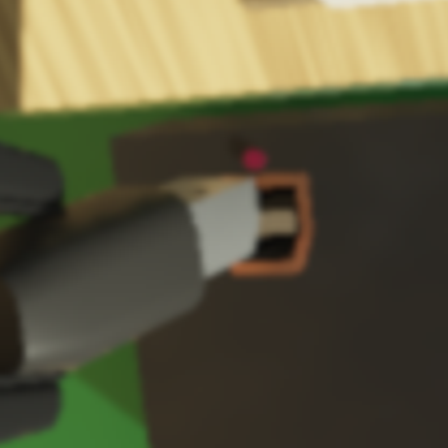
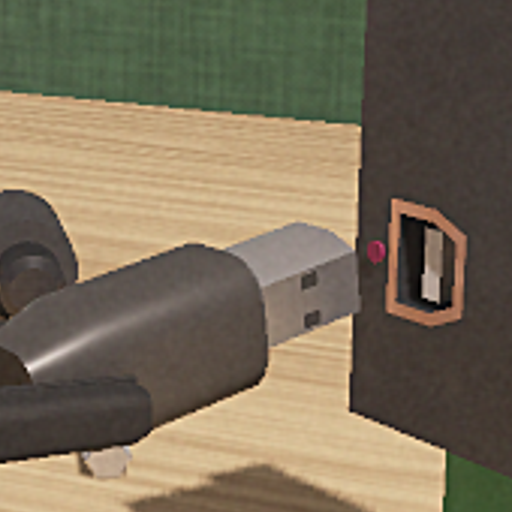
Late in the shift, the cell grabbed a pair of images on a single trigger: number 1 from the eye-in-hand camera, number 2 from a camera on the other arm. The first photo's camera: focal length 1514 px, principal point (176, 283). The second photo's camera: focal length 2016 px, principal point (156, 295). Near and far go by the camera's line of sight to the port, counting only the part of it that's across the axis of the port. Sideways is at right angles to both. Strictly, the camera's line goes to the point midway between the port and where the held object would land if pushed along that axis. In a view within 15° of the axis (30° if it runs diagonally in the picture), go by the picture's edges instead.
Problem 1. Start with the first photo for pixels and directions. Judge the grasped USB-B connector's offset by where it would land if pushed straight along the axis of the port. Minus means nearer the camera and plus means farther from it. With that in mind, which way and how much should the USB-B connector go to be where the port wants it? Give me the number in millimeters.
+1 mm

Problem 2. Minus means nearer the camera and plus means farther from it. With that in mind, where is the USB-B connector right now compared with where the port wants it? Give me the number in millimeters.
-1 mm

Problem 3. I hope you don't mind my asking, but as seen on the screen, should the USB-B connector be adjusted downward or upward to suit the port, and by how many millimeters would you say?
Downward, 2 mm

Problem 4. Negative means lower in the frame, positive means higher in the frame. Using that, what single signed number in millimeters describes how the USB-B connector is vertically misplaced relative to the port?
+2 mm

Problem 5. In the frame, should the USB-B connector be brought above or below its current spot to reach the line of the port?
Below

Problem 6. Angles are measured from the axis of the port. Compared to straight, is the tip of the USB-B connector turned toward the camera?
Yes

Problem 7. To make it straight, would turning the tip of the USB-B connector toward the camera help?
No
